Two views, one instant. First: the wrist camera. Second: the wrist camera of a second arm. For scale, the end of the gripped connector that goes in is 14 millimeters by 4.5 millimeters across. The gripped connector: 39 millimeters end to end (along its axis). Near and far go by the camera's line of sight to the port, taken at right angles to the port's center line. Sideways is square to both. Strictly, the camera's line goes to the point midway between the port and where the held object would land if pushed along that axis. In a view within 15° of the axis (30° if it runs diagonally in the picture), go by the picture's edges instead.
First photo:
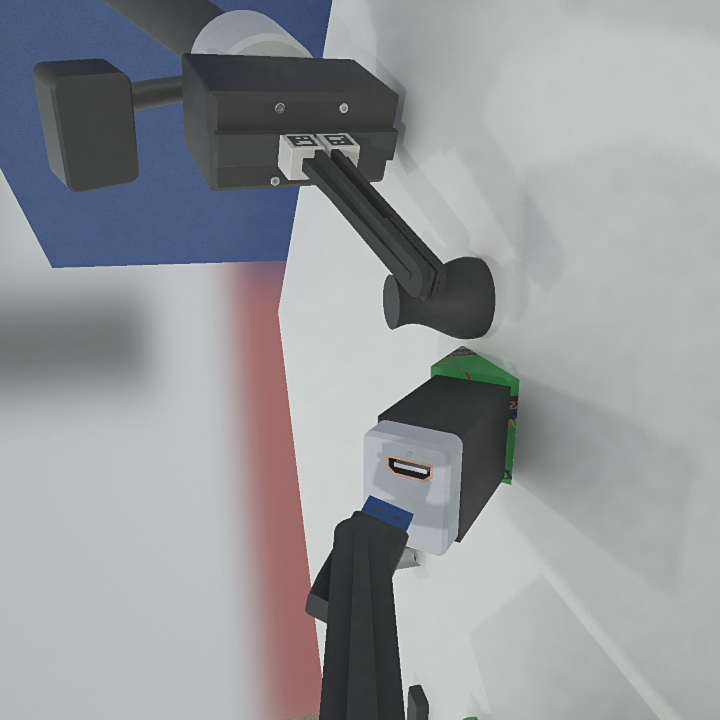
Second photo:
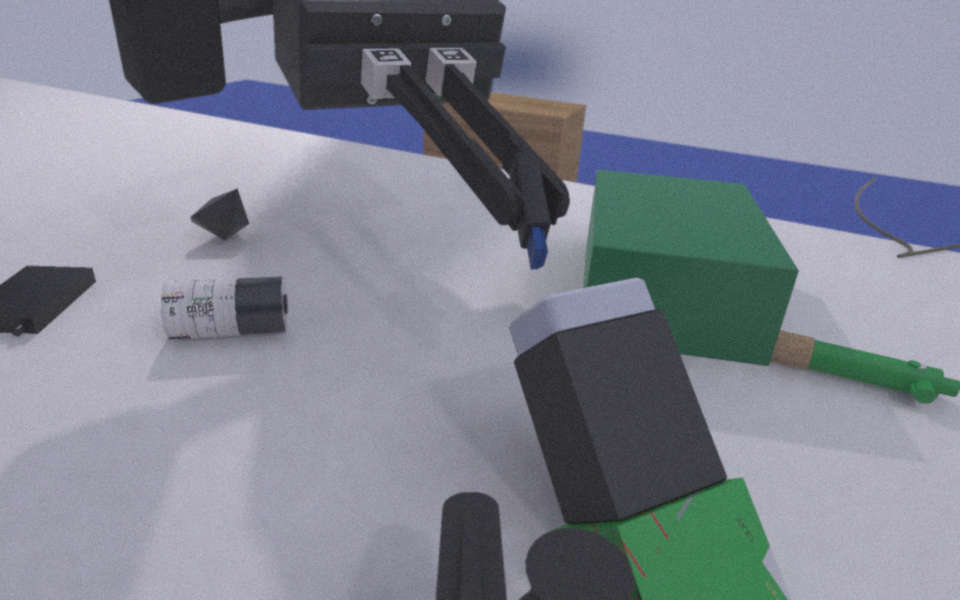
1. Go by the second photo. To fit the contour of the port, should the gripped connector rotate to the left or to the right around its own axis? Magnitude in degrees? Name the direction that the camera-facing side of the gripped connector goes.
right, 16.3°
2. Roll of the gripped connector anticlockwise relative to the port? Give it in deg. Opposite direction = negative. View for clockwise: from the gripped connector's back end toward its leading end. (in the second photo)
-16.3
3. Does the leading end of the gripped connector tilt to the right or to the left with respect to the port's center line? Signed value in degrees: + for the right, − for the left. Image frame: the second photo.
-7.6
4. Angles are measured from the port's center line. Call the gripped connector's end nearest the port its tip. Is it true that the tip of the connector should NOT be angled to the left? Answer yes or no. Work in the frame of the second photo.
yes
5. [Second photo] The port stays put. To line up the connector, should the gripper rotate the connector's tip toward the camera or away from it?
Rotate the tip 11.8° away from the camera.
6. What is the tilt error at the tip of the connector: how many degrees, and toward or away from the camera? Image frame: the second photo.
11.8° toward the camera
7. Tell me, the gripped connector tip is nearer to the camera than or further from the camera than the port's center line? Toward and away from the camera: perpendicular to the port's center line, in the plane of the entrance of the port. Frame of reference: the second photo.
further
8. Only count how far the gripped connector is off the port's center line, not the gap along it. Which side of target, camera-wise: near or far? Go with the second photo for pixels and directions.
Far.
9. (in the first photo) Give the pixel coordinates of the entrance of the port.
(409, 469)
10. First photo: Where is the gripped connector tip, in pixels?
(390, 509)
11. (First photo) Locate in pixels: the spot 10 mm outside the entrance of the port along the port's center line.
(395, 482)
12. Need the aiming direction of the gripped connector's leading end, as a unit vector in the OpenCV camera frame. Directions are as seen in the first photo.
[0.38, -0.46, 0.80]
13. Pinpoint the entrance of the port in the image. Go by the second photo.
(546, 307)
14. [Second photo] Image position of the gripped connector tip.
(539, 260)
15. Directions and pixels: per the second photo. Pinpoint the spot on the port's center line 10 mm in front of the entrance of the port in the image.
(536, 279)
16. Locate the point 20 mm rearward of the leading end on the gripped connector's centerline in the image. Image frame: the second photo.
(530, 210)
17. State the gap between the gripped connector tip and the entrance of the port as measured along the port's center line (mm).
17 mm
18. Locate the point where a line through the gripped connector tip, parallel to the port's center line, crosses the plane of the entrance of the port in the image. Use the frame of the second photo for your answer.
(555, 307)
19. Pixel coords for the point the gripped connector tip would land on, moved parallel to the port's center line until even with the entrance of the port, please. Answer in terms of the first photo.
(414, 484)
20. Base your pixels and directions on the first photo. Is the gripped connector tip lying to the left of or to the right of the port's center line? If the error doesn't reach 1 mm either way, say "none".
right
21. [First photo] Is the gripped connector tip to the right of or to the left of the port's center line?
right
